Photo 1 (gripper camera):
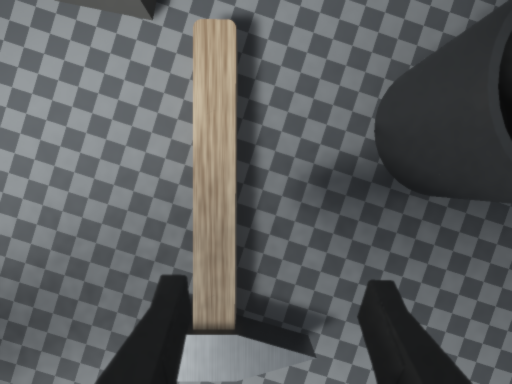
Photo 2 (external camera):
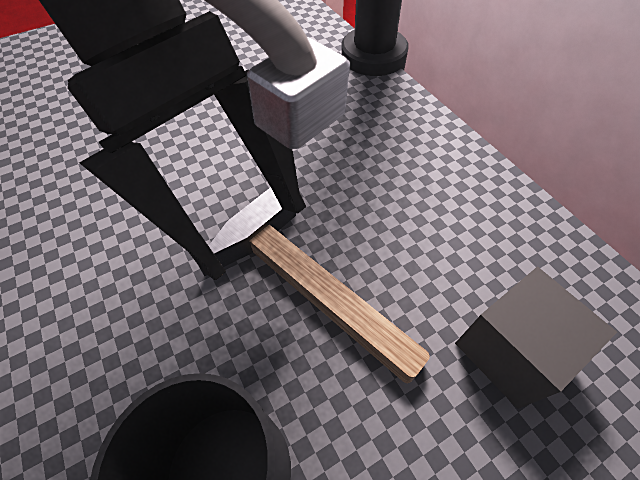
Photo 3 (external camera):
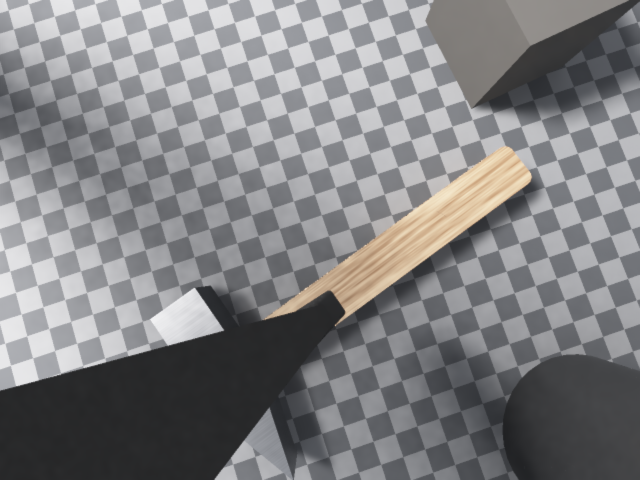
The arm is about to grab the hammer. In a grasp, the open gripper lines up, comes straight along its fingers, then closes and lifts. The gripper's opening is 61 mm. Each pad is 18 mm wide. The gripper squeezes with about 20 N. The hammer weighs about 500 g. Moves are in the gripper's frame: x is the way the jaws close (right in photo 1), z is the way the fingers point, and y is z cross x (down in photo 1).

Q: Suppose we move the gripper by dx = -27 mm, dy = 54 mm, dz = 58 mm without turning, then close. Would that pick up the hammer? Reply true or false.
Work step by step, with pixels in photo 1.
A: Open fingertips: (168, 275) and (271, 278)
Their height above the table: 15 mm
Way in: clear.
The fingers overlap it by 11 mm from their tips.
Width at the pads: 23 mm
Once gripped, the pads press on it head-on.
Weight: about 500 g
Center of mass: (209, 329)
The pads can hold that.
Answer: true

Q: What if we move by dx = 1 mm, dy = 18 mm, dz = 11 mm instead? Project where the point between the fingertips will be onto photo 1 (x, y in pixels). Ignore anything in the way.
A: (274, 305)

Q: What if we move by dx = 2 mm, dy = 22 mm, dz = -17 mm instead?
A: (280, 380)

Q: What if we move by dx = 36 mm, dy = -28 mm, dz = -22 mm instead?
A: (433, 298)

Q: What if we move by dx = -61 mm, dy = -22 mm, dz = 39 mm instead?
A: (128, 182)
